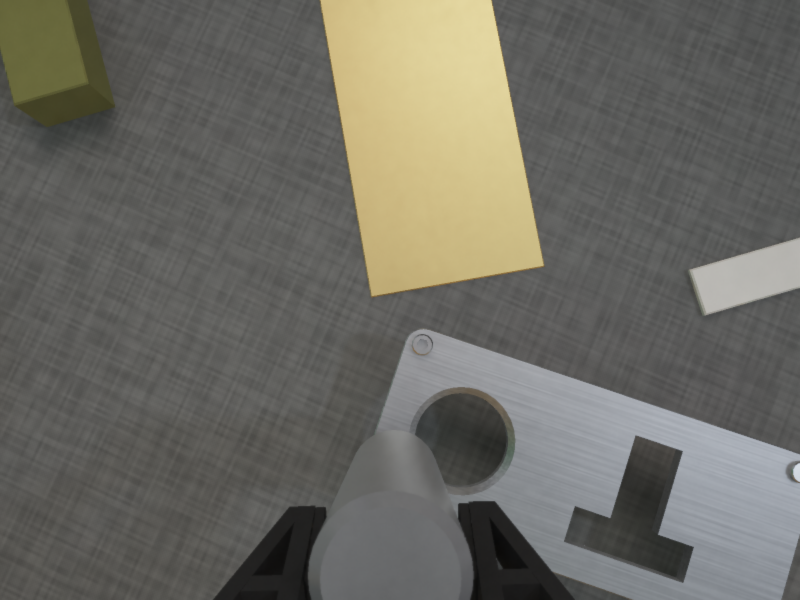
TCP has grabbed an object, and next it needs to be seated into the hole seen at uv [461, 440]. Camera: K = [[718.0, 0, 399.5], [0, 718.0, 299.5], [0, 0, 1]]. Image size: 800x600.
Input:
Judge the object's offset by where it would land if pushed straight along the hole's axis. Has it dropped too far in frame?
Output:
Yes

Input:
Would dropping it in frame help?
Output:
No

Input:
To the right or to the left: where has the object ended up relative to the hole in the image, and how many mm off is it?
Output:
To the left, 20.5 mm

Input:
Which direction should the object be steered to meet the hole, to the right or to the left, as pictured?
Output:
It should be steered to the right.

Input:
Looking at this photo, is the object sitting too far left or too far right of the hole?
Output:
It's sitting too far left.
